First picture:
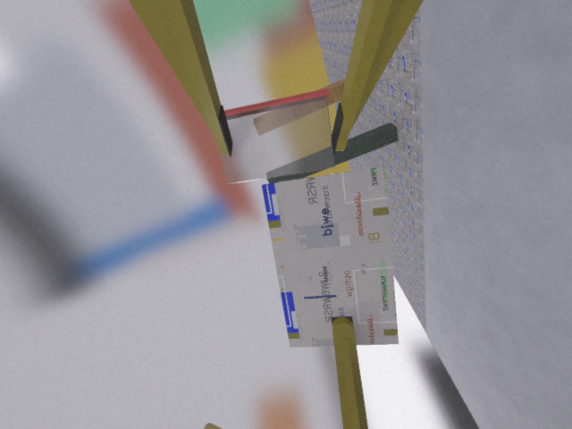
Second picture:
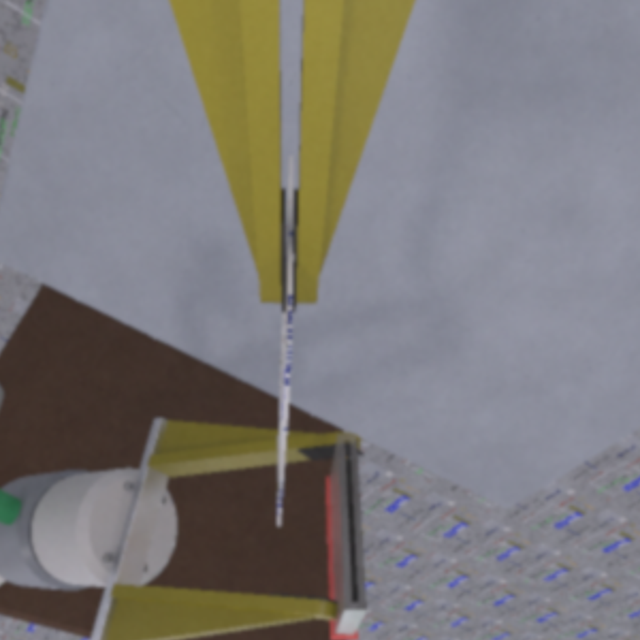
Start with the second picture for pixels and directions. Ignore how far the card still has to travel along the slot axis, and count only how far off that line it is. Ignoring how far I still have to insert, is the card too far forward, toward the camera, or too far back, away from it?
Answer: It's too far back.
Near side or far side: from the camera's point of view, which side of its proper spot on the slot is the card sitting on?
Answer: Far side
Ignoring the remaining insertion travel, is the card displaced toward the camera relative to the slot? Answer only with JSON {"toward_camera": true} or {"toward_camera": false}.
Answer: {"toward_camera": false}
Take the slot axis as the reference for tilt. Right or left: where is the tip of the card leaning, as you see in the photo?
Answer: left
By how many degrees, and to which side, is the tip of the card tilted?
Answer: 2° to the left
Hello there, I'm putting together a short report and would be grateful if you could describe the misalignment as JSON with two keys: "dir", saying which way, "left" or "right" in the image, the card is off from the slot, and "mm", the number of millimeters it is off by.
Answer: {"dir": "left", "mm": 25.2}
